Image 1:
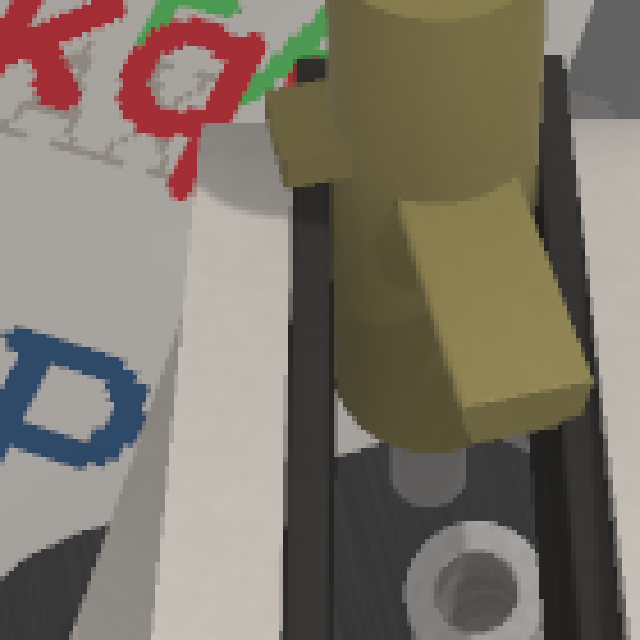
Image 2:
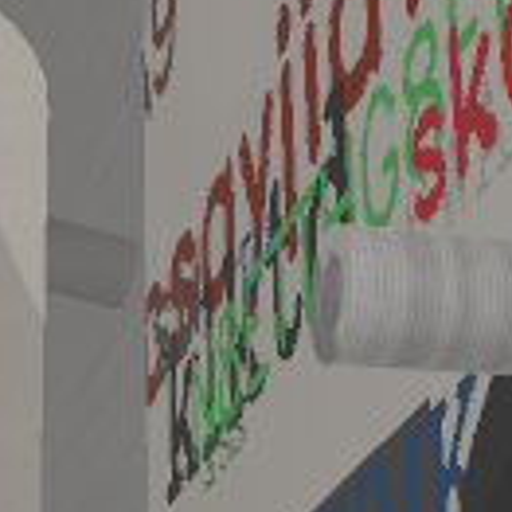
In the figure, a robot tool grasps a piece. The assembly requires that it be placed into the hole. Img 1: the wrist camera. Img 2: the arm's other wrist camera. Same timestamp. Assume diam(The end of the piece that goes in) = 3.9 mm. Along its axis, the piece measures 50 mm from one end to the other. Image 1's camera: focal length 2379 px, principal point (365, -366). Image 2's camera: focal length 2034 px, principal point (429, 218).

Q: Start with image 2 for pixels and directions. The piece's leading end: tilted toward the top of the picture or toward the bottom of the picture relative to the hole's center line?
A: down

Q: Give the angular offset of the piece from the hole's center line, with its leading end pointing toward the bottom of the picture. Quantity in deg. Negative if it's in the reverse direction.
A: 11.2

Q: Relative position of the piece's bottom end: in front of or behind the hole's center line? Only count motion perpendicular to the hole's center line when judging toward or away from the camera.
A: behind

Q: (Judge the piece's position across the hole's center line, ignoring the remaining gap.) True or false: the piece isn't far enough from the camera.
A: False

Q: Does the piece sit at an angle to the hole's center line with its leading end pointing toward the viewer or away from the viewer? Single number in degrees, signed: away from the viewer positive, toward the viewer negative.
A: -1.6

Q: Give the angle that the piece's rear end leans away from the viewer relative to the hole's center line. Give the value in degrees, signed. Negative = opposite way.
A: 1.6

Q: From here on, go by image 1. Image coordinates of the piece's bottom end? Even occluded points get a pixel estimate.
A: (428, 475)

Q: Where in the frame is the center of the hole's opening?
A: (475, 590)

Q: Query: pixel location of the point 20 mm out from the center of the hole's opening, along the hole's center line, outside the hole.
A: (437, 418)

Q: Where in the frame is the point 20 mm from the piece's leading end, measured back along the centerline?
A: (432, 216)

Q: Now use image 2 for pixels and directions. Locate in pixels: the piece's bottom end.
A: (128, 275)

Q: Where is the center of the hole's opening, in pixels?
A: (329, 293)

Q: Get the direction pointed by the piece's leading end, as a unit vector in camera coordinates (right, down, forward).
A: [0.92, 0.27, 0.29]

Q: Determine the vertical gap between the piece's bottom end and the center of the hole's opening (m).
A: 0.0105

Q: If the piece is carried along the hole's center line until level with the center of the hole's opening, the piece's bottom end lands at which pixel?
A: (318, 289)

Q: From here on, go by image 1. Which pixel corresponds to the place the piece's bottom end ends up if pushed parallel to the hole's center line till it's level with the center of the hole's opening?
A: (449, 561)
